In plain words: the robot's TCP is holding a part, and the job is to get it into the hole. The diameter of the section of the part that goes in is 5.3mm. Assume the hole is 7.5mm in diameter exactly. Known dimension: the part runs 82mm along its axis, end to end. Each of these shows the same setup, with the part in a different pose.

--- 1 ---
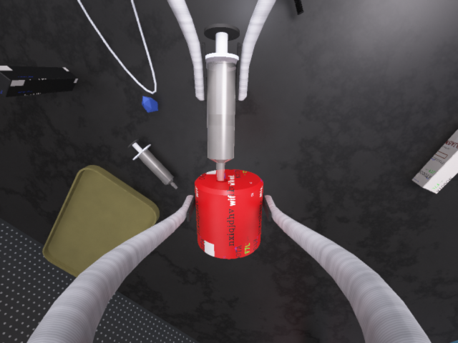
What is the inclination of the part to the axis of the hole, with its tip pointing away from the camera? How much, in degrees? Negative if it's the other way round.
-5
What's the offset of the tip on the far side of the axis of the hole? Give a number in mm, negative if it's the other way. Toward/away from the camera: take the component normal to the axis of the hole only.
-2.2
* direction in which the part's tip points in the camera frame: [-0.02, 0.98, 0.22]

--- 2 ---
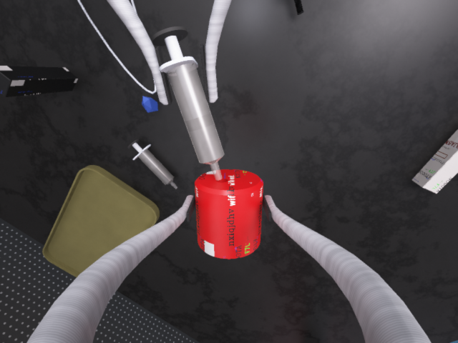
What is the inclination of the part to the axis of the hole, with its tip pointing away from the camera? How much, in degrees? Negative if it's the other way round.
-1
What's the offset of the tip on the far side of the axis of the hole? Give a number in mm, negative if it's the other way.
-0.9
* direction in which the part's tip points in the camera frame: [0.30, 0.91, 0.29]

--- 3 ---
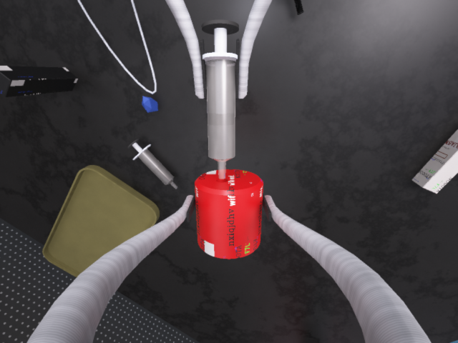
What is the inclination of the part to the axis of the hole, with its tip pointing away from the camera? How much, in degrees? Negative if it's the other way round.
0
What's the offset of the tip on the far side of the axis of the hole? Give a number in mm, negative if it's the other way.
0.0
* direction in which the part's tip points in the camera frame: [0.00, 0.95, 0.31]

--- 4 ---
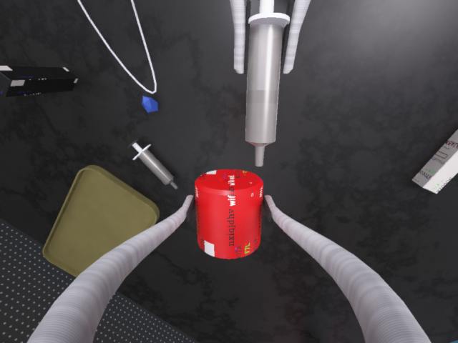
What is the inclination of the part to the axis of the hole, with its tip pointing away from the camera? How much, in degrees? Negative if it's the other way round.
0
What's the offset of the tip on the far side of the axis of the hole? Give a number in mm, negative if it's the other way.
-11.0
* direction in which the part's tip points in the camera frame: [0.00, 0.95, 0.30]

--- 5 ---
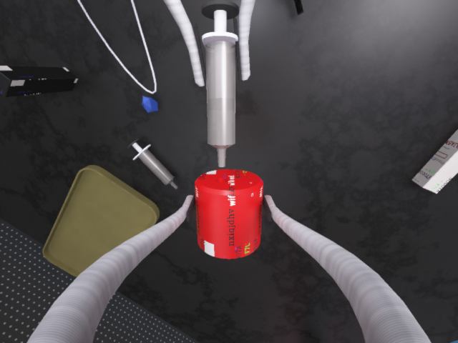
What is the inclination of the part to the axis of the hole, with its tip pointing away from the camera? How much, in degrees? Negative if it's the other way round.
-2
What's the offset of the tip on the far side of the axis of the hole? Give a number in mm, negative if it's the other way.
-1.4
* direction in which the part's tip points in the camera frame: [0.00, 0.96, 0.27]

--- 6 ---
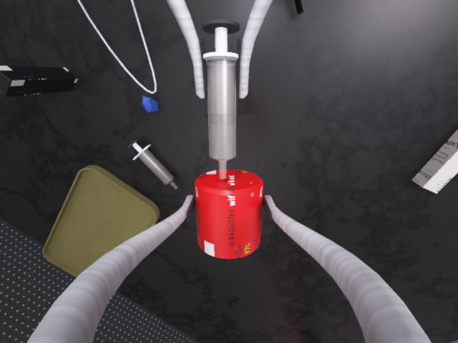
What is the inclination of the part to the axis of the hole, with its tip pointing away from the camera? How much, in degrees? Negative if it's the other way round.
0
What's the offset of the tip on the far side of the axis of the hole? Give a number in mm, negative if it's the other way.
-0.1
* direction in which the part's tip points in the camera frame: [0.00, 0.95, 0.31]

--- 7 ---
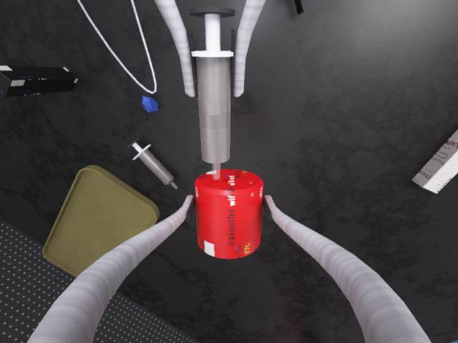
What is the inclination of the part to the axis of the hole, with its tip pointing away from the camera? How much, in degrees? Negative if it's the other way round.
12
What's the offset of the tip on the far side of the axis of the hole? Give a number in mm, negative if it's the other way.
-3.9
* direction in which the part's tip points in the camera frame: [-0.01, 0.87, 0.50]

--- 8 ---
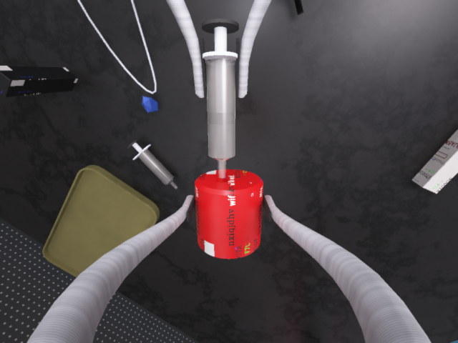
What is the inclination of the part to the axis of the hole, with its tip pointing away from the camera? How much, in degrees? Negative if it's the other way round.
0
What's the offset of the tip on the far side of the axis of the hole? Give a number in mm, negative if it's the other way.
0.2
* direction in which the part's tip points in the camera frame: [0.00, 0.95, 0.31]
